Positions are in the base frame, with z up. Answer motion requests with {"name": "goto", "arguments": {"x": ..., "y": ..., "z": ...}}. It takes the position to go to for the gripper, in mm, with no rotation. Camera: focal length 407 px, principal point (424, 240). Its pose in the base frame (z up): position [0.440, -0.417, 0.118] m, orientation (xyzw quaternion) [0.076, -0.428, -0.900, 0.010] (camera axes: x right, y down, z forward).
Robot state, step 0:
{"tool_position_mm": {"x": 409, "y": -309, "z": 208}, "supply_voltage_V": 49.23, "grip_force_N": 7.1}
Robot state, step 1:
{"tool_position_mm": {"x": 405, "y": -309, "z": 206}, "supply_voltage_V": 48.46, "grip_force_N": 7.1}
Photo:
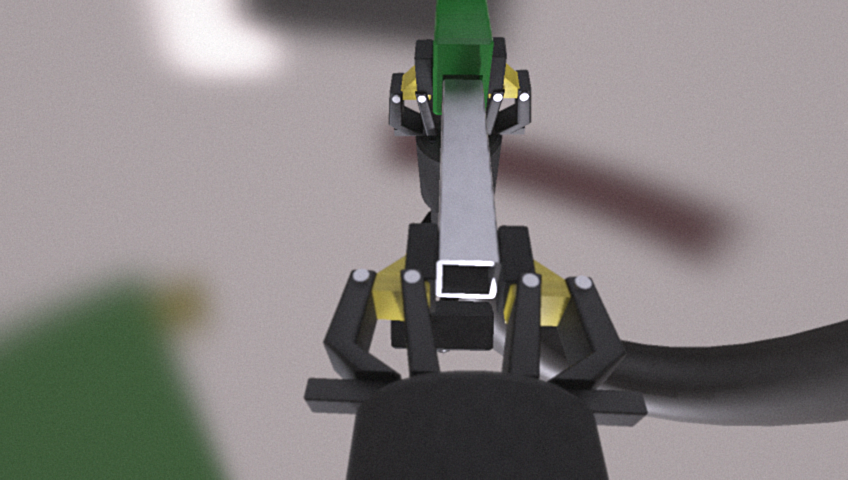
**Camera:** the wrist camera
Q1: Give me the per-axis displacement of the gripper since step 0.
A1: {"x": -4, "y": 0, "z": -2}
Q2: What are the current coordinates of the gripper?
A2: {"x": 405, "y": -309, "z": 206}
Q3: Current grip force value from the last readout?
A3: 7.1 N
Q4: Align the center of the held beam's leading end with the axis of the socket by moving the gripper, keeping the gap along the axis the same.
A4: {"name": "goto", "arguments": {"x": 405, "y": -309, "z": 206}}
